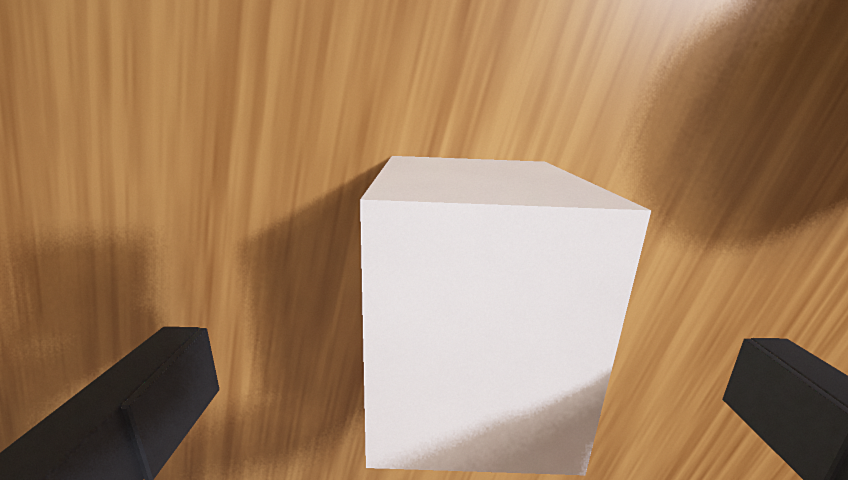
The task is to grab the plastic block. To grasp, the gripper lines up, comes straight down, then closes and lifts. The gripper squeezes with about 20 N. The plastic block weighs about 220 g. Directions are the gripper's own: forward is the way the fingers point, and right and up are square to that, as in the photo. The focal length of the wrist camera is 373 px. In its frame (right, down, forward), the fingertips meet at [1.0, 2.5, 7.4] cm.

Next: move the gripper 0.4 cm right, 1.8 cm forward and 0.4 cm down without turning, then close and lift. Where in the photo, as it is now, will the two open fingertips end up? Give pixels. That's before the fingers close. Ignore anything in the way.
[271, 325] and [685, 333]

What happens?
It's held firmly, and lifts cleanly.

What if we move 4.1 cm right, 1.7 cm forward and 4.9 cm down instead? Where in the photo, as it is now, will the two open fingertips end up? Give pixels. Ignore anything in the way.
[420, 468] and [780, 476]

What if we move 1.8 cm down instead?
[228, 427] and [707, 437]

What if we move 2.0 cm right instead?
[313, 361] and [831, 371]

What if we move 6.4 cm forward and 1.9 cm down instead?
[313, 292] and [586, 297]
